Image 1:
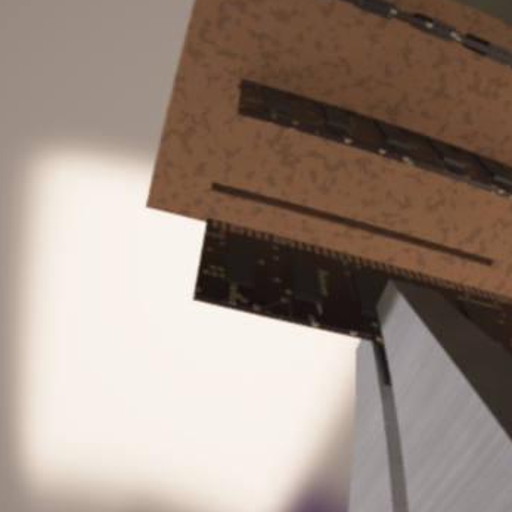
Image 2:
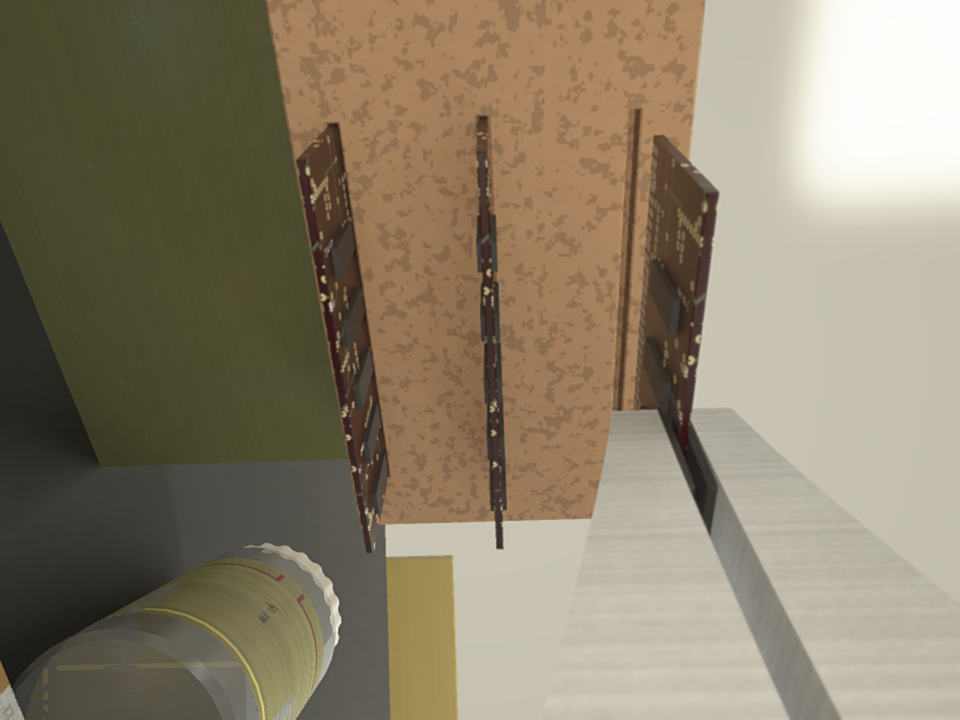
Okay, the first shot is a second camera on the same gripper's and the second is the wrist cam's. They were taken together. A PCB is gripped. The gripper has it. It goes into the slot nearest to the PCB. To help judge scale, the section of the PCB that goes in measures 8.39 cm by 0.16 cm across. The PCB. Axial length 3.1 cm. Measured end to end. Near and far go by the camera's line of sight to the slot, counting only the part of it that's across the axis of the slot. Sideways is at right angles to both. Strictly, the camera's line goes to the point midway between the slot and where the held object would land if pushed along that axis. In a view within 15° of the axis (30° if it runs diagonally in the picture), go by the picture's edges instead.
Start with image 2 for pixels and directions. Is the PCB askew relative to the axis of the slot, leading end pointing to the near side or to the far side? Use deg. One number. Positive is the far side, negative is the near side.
0

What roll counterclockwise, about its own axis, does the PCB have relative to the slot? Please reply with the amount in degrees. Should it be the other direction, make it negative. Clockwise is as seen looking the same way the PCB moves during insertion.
0

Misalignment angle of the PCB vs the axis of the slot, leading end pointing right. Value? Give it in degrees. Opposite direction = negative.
0

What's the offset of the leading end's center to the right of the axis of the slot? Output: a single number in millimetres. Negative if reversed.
0.1

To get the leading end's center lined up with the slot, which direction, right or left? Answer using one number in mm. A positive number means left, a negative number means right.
0.1
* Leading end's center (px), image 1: x=377, y=263
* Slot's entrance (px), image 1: x=363, y=226
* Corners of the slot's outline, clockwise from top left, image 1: x=217, y=183, x=490, y=259, x=487, y=265, x=215, y=191
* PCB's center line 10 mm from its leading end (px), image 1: x=385, y=286
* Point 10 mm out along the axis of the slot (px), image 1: x=370, y=244
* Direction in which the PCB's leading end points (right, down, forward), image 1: [0.01, -0.51, 0.86]
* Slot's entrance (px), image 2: x=622, y=316
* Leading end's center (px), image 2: x=640, y=362
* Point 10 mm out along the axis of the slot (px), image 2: x=631, y=338
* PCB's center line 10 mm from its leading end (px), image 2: x=651, y=391
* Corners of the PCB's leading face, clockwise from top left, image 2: x=652, y=147, x=662, y=146, x=632, y=520, x=624, y=520
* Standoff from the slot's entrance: 19.6 mm
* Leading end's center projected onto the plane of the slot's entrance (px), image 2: x=623, y=315
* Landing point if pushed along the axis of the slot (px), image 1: x=363, y=227
